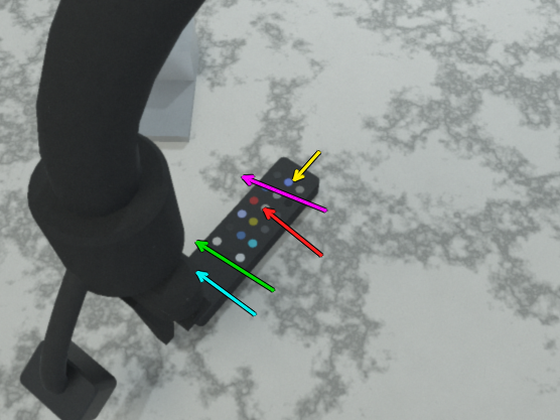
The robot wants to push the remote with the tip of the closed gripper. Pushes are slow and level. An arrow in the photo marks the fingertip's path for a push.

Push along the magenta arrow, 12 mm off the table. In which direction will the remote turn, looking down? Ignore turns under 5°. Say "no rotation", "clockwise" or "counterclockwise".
counterclockwise
